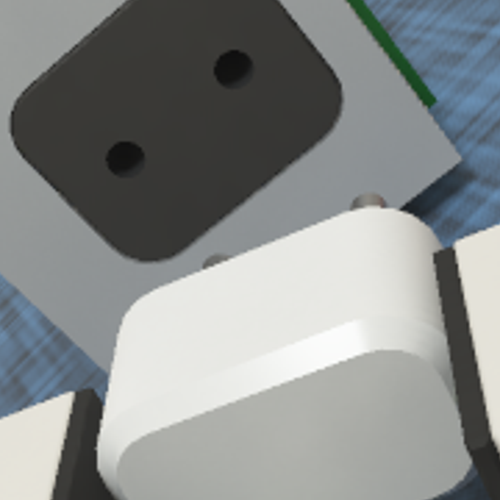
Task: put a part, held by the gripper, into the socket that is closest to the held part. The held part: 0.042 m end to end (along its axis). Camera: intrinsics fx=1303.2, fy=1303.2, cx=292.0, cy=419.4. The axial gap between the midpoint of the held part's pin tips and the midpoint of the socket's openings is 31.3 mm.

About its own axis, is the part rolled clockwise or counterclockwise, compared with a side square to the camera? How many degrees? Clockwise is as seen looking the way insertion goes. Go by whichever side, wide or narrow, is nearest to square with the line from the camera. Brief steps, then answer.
Across its tip, its midline runs from x=205, y=274 to x=385, y=201
Square to the camera, that would run from x=194, y=238 to x=392, y=238
So it's rolled about 25° counterclockwise
Answer: 25° counterclockwise

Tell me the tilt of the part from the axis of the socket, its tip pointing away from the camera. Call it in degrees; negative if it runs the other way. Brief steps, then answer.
If it were straight, the part would be seen about 26° from end-on
It's seen about 29° from end-on
Its back end leans 29 - 26 = 3° farther from the camera, so its tip points closer to the camera
Answer: -3

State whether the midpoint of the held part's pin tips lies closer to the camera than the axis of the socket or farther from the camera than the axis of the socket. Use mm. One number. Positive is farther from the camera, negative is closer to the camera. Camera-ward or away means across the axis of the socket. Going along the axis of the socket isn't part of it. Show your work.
Tip at x=293, y=238, socket at x=179, y=115
Gap along the axis ≈ 31.3 mm
Pushed straight in, it lands at x=258, y=142
Its miss has a component of 49.7 px farther from the camera
Scale that way ≈ 7.09 px/mm
Offset = 49.7 / 7.09 = 7.0 mm
Answer: 7.0

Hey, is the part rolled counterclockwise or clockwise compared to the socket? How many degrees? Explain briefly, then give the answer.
Across its tip, its midline runs from x=205, y=274 to x=385, y=201
Matched to the socket, that would run from x=216, y=289 to x=374, y=183
So it's rolled about 13° clockwise
Answer: 13° clockwise
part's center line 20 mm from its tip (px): x=293, y=332
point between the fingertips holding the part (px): x=292, y=385
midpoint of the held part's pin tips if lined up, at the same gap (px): x=201, y=208
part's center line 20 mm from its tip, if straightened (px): x=323, y=318
